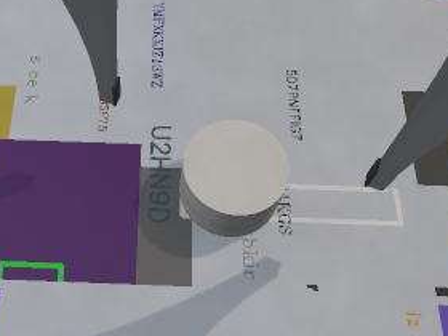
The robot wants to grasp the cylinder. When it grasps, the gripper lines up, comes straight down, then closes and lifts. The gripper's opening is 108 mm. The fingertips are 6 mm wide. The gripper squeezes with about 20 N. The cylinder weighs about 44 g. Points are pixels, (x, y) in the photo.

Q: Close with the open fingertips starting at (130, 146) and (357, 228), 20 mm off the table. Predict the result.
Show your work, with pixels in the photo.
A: Way in: clear.
The fingers overlap it by 7 mm from their tips.
Width at the pads: 46 mm
Once gripped, the pads press on it about 5° from head-on.
Weight: about 44 g
Center of mass: (232, 178), 6 mm horizontally from the middle of where it's gripped
The pads can hold that.
Answer: It's held firmly, and lifts cleanly.
